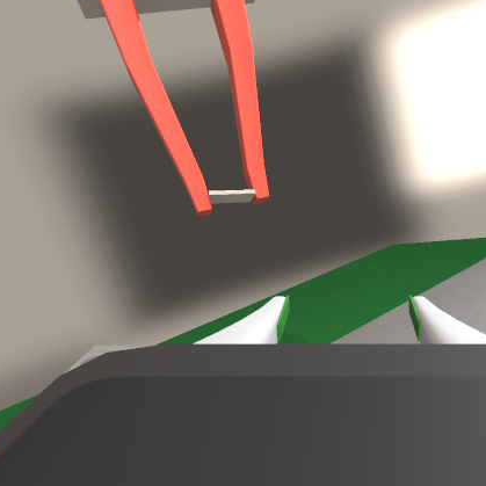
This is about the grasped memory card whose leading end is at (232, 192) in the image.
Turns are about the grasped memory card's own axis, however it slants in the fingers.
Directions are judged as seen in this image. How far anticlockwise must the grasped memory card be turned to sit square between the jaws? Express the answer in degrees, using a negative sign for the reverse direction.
10.2
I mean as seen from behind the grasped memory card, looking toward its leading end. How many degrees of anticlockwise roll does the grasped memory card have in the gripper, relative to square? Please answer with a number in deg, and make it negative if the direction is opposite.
10.2
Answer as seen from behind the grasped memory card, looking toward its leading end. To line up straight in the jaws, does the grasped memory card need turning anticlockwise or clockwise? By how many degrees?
Clockwise, 10.2°
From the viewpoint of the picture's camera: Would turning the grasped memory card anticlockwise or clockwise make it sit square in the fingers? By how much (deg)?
Anticlockwise, 10.2°
